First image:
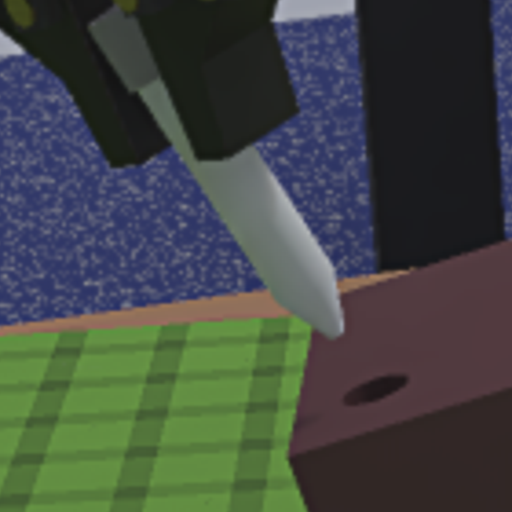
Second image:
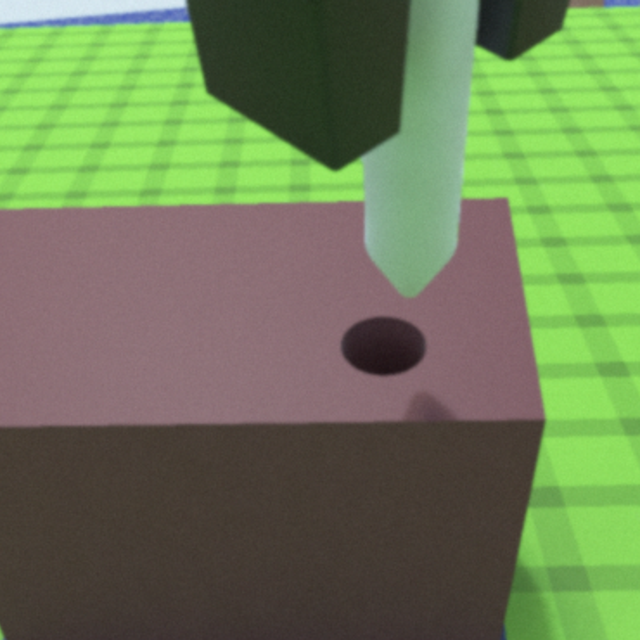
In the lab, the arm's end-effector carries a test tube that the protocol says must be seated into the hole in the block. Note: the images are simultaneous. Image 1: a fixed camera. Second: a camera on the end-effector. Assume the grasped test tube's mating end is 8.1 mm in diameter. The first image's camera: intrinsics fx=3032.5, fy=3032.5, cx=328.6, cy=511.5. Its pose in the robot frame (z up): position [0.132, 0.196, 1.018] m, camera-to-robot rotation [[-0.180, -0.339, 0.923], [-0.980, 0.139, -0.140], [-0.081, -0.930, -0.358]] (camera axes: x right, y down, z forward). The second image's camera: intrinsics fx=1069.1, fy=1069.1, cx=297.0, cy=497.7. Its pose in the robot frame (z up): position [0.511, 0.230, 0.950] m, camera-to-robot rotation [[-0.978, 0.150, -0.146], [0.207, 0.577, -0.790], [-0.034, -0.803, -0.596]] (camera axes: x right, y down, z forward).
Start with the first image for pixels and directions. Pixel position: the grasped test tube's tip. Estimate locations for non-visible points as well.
[337, 334]
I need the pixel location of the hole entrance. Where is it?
[375, 389]
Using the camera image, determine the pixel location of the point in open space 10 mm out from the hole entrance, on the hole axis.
[348, 316]
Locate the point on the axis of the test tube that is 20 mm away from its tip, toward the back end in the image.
[249, 199]
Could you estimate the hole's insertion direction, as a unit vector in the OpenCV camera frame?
[0.33, 0.89, 0.33]
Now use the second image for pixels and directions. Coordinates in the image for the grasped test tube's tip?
[409, 288]
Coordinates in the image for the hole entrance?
[383, 345]
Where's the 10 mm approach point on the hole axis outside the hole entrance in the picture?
[385, 268]
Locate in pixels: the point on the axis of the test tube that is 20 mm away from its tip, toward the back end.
[414, 135]
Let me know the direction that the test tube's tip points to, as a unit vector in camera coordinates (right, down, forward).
[0.08, 0.43, 0.90]
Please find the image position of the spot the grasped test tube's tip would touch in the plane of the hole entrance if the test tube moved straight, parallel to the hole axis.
[405, 356]
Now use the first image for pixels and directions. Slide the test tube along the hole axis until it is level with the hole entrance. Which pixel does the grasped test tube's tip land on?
[361, 399]
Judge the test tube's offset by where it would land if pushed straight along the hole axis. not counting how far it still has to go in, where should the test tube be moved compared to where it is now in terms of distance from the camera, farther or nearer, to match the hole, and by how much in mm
farther, 2 mm
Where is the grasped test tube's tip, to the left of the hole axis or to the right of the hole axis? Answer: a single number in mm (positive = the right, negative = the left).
-2
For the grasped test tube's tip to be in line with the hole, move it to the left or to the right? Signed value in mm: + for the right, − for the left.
2
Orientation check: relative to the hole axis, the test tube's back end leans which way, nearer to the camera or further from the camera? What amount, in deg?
4° further
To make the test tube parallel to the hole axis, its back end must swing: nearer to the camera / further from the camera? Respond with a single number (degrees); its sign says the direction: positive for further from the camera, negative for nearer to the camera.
-4
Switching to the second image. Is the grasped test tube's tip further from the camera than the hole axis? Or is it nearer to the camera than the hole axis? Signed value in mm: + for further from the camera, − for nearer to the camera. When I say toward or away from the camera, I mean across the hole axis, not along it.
-2
